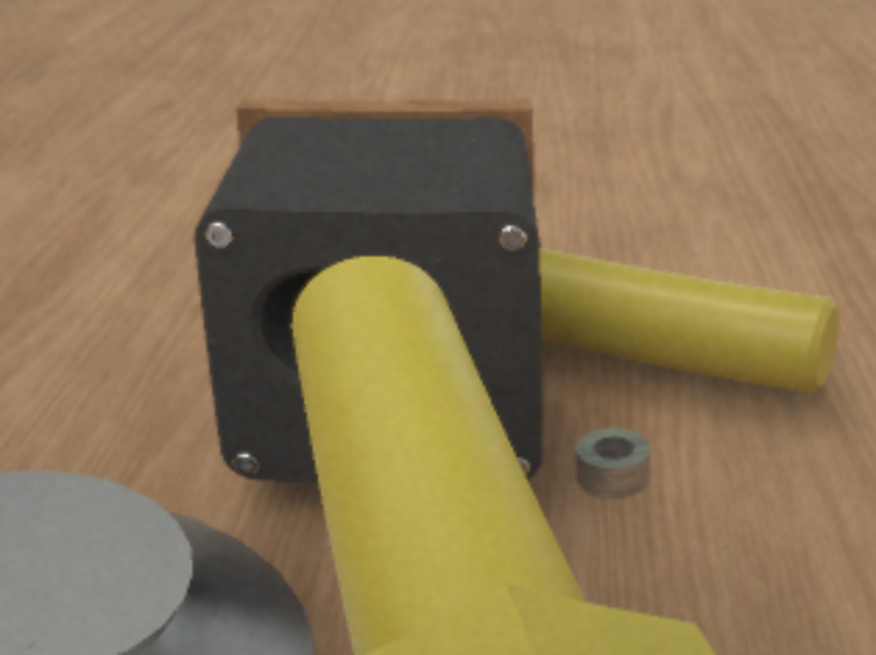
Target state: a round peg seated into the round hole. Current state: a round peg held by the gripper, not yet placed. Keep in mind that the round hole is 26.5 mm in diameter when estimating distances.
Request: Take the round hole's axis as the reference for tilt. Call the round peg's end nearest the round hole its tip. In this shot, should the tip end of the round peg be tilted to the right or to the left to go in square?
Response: It should be tilted to the right.

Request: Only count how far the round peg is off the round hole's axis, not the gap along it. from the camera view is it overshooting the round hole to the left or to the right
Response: to the right

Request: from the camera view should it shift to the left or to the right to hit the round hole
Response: to the left

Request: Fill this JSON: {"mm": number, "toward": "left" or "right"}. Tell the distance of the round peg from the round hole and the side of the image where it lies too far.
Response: {"mm": 8, "toward": "right"}

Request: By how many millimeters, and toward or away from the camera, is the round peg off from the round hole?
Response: 26 mm toward the camera.

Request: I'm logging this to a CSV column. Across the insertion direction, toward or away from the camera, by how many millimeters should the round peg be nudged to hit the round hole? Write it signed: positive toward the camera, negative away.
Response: -26

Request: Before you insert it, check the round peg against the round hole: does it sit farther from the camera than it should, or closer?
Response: Closer
